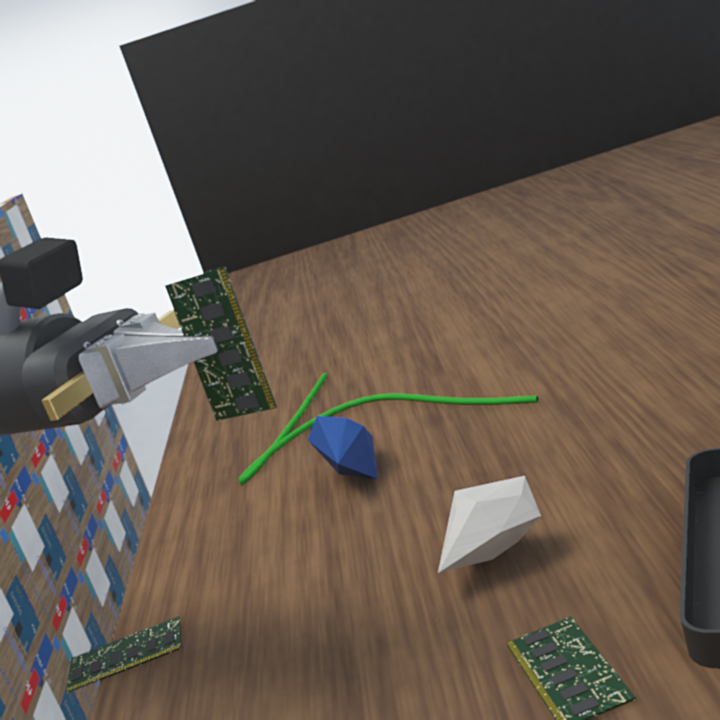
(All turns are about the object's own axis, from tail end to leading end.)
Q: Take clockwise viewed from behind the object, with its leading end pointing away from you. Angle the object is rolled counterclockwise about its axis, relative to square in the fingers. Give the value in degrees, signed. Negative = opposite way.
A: 6

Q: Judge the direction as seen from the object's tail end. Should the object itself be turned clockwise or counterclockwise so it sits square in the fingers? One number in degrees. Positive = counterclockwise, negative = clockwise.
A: -6
